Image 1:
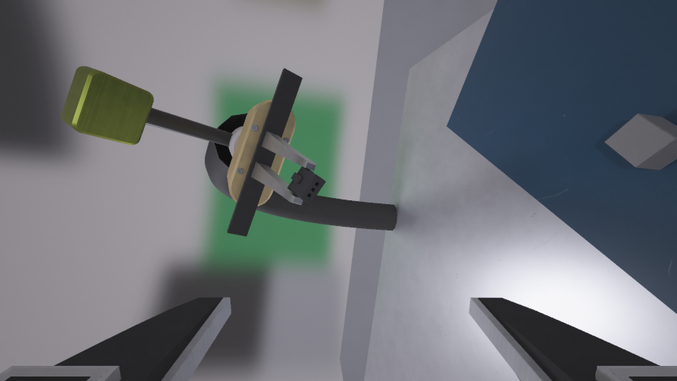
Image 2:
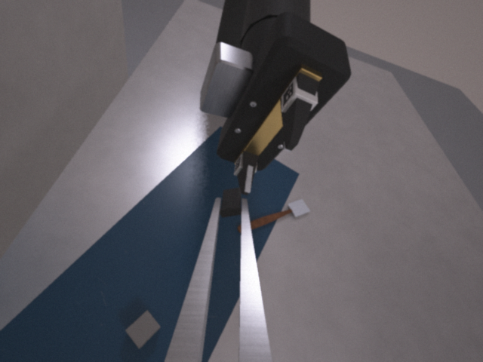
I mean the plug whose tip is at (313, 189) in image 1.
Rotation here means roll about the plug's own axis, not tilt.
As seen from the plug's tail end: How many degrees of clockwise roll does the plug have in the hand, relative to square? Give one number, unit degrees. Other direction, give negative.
-15
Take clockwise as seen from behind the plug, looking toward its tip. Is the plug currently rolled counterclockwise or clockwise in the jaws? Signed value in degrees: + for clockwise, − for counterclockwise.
-15
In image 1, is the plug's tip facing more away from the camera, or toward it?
Toward
